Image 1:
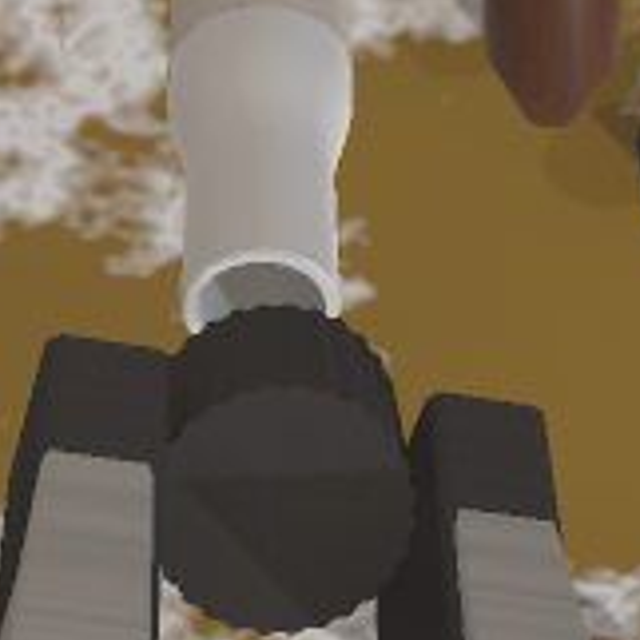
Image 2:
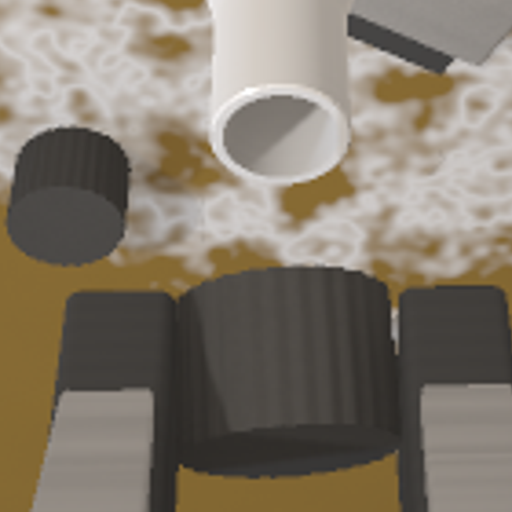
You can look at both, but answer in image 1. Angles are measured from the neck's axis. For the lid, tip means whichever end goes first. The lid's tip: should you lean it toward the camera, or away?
toward
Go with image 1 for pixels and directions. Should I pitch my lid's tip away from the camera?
No.
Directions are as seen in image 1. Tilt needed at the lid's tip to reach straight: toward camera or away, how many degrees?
Toward, 21.7°
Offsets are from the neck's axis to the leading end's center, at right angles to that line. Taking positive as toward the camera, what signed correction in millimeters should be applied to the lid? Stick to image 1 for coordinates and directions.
-4.1 mm
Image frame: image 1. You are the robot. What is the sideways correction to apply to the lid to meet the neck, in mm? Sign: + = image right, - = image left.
-1.0 mm
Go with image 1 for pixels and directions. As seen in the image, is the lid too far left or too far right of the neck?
Too far right
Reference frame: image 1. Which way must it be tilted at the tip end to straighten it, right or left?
right
